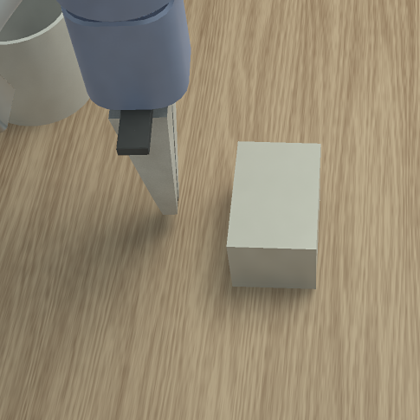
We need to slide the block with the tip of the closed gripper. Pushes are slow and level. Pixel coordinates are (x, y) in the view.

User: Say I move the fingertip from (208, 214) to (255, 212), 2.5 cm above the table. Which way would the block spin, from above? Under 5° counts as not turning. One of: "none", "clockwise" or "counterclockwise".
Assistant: none
